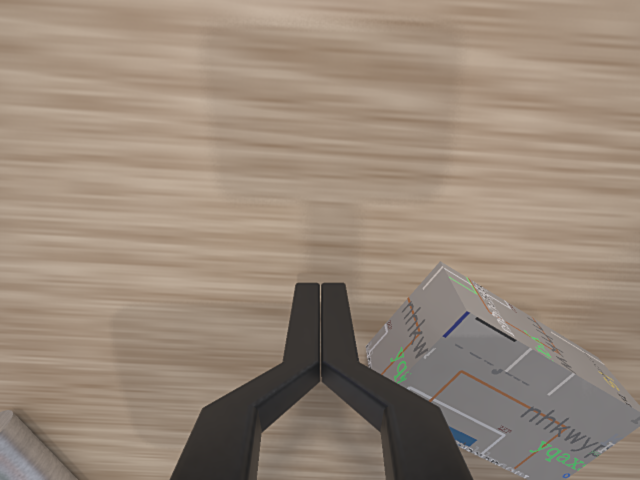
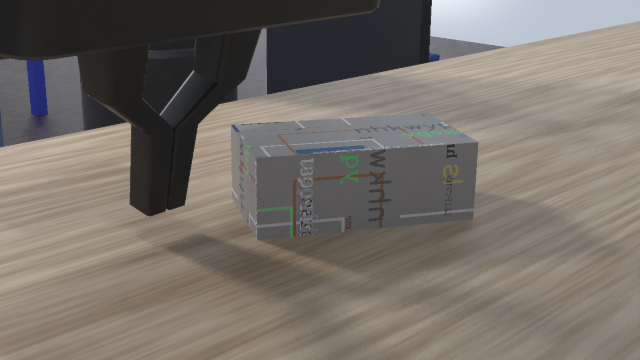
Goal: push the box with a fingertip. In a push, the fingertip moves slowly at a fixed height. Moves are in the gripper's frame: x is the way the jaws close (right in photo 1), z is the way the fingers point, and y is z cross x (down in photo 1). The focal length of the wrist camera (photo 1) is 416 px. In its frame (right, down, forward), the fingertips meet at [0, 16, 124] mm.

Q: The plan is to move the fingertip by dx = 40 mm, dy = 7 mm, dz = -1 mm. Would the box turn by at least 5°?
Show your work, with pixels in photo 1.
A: The push goes from [320, 294] to [452, 313].
In photo 1, it goes mostly right.
The center of mass is at [497, 379]. Projected to the push's height, it's at [492, 370].
The push's line passes above the center of mass.
Pushing right, above the center of mass, turns it clockwise.
Answer: Yes.

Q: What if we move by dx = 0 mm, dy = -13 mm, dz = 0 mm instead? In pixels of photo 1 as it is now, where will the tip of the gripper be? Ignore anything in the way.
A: [320, 262]
